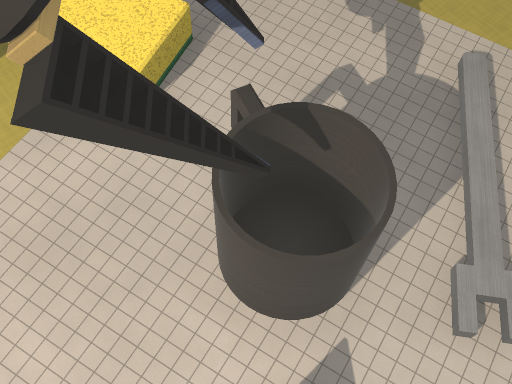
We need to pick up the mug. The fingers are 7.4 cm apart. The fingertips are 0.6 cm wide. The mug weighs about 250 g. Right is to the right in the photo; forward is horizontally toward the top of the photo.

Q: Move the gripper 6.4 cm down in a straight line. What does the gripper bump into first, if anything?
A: The mug
